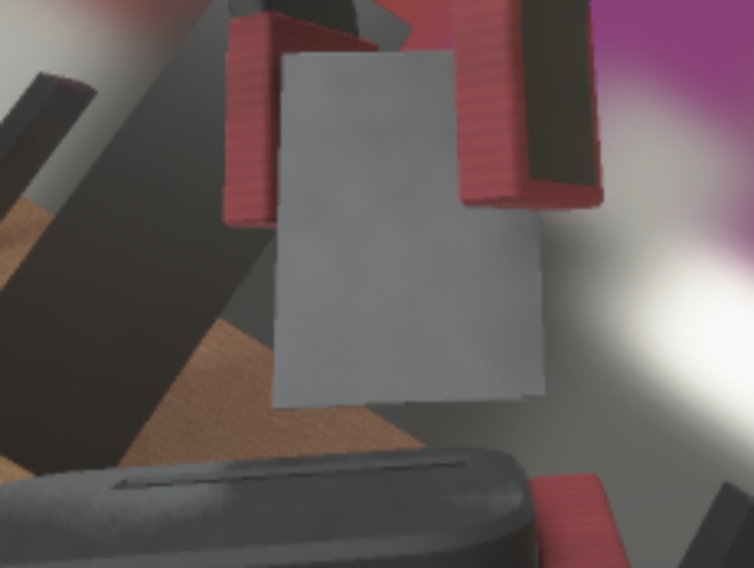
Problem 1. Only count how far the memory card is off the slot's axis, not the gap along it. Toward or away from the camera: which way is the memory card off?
Away from the camera

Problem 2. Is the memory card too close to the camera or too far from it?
Too far

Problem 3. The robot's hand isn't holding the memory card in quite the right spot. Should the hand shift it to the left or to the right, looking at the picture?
It should shift it to the left.

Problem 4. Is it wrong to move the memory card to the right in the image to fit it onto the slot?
Yes

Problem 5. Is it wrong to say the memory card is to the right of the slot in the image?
No
